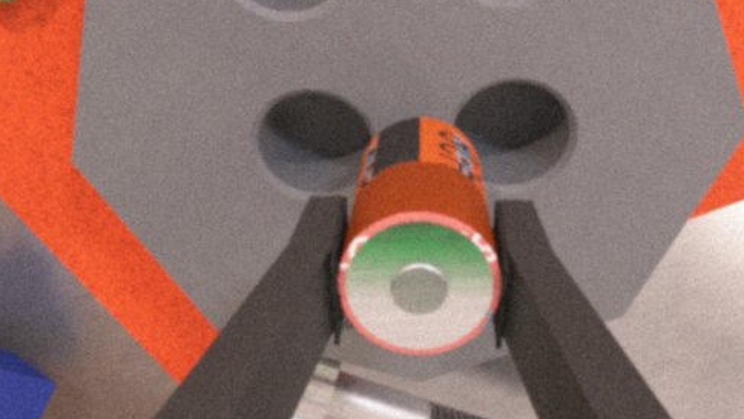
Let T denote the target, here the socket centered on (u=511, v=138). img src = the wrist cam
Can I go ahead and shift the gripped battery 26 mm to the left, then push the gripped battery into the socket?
No. That move goes the wrong way. Tilt the gripped battery's tail end 9 degrees away from the viewer, pivoting on its leading end. Shift the gripped battery 26 mm to the right. Then guide it straight in.
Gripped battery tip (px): (420, 174)
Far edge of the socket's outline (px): (513, 188)
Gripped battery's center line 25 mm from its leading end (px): (420, 212)
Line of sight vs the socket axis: 29 degrees
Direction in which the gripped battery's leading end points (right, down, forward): [0.03, -0.41, 0.91]
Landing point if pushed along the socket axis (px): (421, 146)
